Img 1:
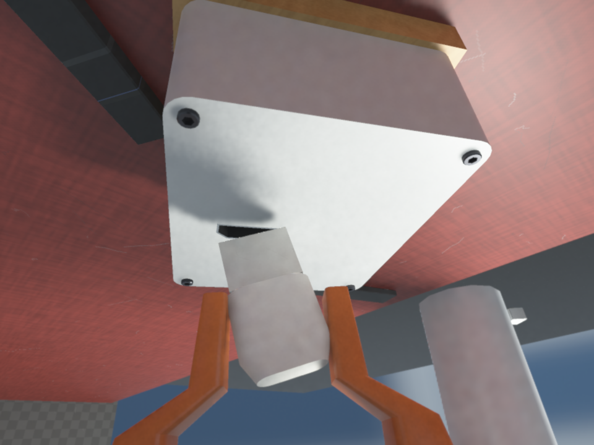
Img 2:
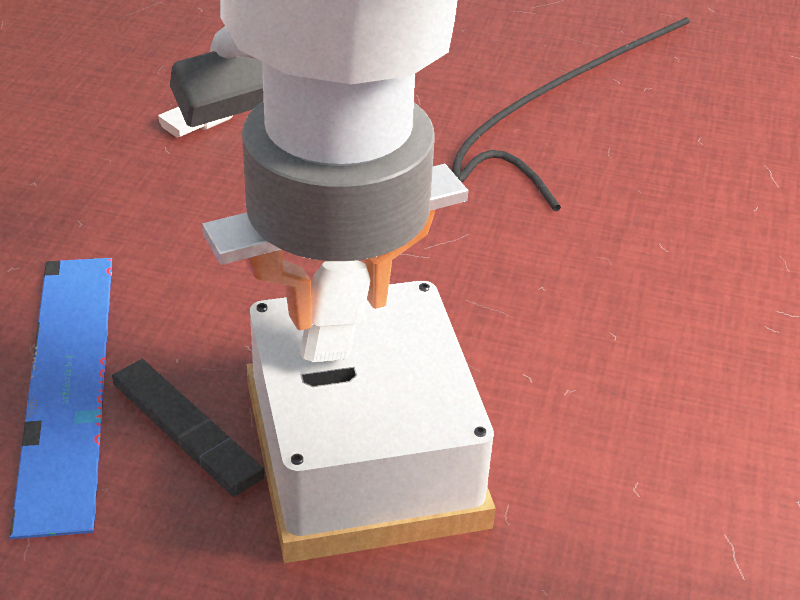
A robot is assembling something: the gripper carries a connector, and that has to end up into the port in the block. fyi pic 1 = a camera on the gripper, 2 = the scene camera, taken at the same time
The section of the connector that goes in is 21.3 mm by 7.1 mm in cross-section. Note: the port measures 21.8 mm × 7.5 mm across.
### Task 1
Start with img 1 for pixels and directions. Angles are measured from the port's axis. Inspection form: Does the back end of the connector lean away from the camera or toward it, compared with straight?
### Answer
The back end leans 8° toward the camera.

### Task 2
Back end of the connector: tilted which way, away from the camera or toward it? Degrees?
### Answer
Toward the camera, 8°

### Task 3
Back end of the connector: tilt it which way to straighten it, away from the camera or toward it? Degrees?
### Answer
Away from the camera, 8°

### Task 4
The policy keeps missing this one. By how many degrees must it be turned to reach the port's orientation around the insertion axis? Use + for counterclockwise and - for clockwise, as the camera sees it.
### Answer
-12°

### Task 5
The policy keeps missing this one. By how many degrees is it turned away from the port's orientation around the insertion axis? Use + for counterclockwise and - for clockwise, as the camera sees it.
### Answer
12°

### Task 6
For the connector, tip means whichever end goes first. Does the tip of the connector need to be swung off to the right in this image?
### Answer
Yes.

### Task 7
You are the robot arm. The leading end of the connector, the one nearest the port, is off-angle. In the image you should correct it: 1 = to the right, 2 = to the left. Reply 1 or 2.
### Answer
1

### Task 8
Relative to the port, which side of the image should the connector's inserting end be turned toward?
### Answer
Right

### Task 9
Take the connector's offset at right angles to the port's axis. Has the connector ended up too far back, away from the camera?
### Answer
No

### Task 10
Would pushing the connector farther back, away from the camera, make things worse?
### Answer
No

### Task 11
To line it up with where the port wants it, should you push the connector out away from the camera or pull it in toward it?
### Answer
Push out

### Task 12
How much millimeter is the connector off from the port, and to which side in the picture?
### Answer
0.7 mm to the right

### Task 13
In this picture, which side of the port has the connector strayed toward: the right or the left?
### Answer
It has strayed toward the right.

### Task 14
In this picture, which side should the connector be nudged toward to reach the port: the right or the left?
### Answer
It should be nudged toward the left.
